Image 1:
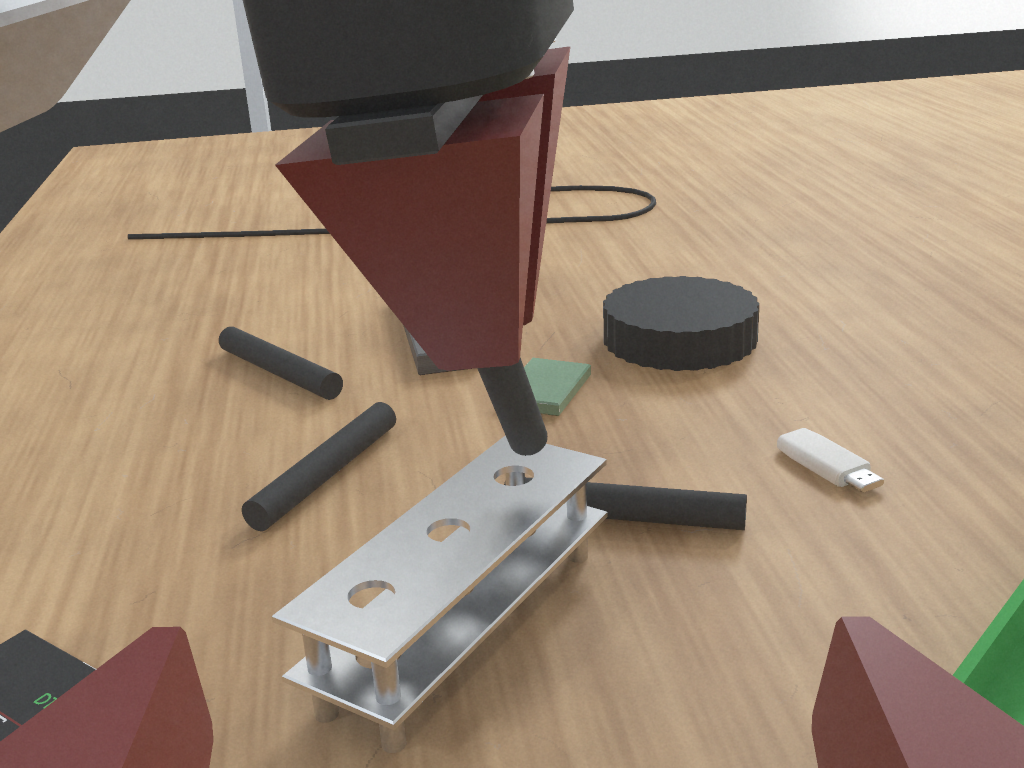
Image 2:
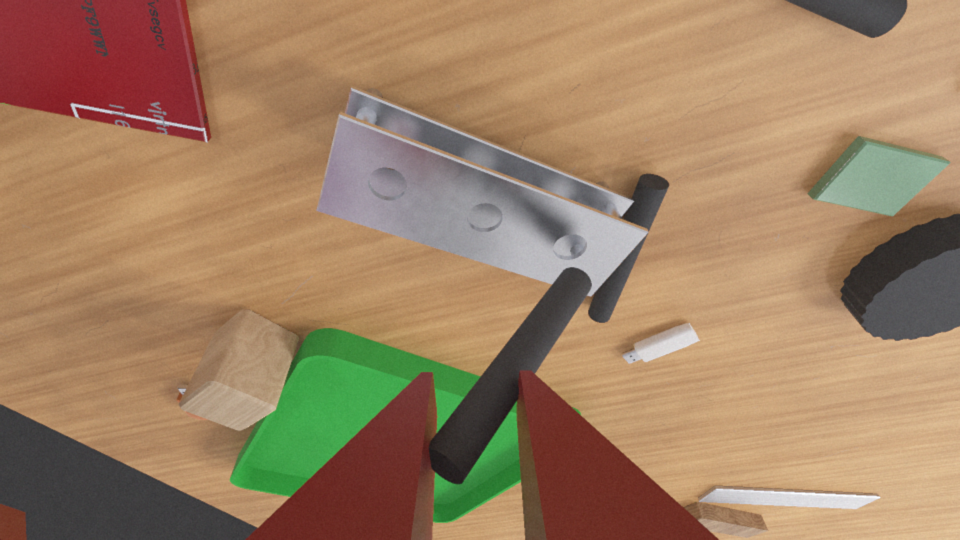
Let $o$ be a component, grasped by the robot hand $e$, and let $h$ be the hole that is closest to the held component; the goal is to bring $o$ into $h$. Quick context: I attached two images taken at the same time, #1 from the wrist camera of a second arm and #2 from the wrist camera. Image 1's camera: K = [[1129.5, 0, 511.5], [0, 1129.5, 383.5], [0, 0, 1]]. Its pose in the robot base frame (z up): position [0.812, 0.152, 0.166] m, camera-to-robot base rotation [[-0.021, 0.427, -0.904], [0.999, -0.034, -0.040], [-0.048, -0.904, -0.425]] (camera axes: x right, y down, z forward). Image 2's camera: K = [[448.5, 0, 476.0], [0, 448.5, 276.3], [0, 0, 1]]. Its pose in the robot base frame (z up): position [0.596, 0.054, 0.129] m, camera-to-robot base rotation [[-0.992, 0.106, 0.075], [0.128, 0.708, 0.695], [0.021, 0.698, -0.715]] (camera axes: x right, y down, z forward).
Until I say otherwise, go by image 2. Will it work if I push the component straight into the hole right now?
No. Swing the component's tail end 30° right and 17° away from the camera, pivoting on its tip. Shift the component 0.8 mm right and 3.8 mm towards the camera. Then push it straight in.
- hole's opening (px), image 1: (513,475)
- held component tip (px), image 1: (528,438)
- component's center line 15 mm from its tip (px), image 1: (515,406)
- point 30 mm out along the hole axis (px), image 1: (507,360)
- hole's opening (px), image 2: (570,247)
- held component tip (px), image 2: (575,281)
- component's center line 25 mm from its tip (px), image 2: (535,337)
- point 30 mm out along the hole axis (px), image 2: (591,328)
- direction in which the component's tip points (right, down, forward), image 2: [0.53, -0.53, 0.66]
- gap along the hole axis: 10.0 mm
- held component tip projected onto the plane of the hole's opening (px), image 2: (569,257)
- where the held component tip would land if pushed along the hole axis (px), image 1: (529,475)
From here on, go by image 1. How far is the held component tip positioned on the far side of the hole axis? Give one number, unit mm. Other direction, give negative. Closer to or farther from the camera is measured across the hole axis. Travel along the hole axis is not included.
-0.2
